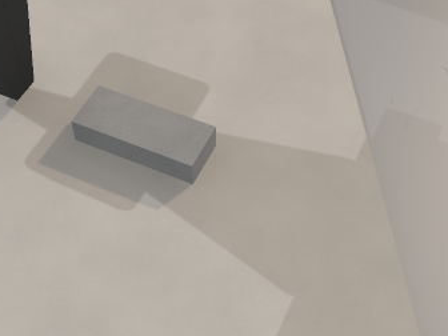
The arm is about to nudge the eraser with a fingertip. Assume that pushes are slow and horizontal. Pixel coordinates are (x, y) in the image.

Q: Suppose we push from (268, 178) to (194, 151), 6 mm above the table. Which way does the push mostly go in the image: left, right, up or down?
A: left

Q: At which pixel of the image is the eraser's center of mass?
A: (144, 133)

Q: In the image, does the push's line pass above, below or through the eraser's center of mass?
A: Through it

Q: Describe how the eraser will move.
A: It slides along with almost no turn.
